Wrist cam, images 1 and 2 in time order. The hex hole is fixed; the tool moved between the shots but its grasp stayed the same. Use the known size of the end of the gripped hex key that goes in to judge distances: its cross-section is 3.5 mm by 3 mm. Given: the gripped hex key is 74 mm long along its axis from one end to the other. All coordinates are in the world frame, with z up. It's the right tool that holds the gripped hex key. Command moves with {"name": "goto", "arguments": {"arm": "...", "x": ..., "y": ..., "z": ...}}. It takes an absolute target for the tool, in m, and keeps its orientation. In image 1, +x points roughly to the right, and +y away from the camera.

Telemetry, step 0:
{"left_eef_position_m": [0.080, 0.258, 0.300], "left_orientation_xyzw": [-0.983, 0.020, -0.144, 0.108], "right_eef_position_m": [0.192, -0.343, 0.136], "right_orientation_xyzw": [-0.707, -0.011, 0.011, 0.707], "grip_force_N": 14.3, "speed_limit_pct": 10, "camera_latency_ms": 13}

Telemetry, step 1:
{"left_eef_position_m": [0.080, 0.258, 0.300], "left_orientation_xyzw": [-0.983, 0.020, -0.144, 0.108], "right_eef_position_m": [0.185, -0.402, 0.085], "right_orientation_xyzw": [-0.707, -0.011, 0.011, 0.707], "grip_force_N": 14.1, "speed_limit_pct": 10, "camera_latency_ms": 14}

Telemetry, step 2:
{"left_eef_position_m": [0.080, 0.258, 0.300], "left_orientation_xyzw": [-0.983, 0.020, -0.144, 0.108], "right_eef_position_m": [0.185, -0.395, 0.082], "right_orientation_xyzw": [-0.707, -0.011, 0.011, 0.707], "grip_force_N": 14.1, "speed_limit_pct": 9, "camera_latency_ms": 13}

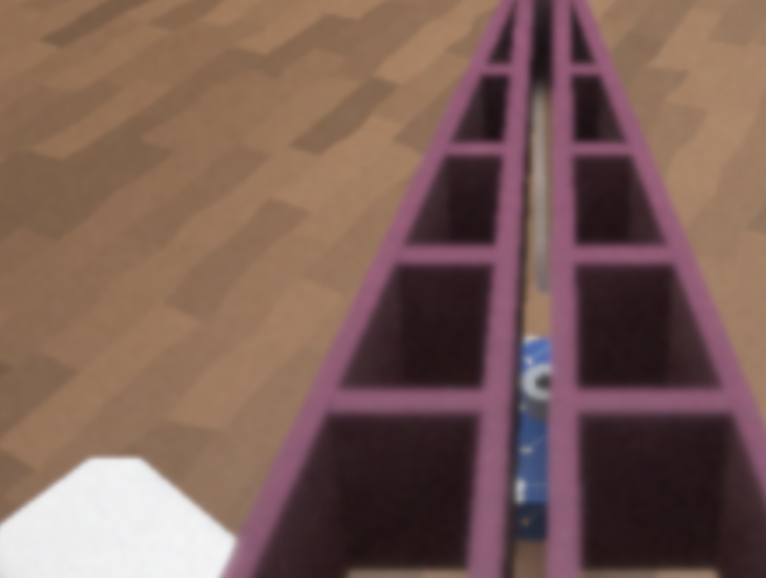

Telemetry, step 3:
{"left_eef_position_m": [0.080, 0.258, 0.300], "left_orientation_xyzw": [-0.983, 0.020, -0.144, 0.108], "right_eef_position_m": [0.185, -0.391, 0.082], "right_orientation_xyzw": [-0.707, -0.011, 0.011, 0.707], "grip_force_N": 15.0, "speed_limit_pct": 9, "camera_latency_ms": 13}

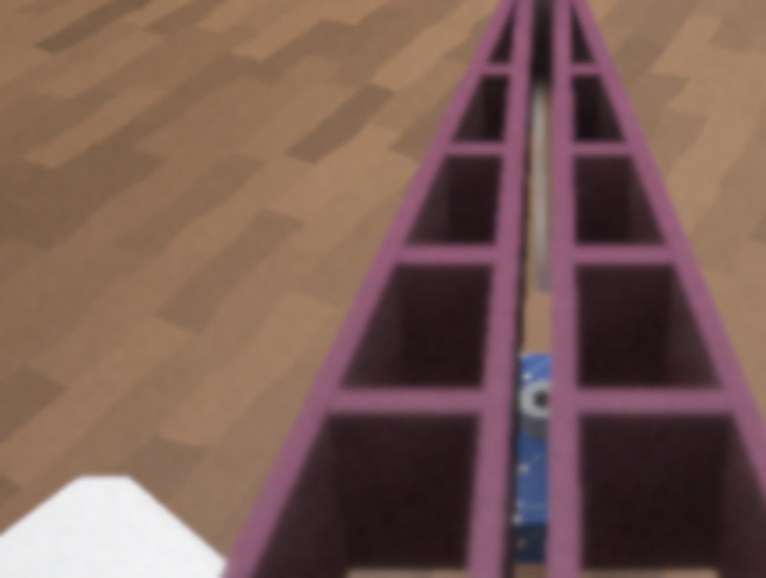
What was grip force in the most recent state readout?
15.0 N
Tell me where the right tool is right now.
[0.185, -0.391, 0.082]
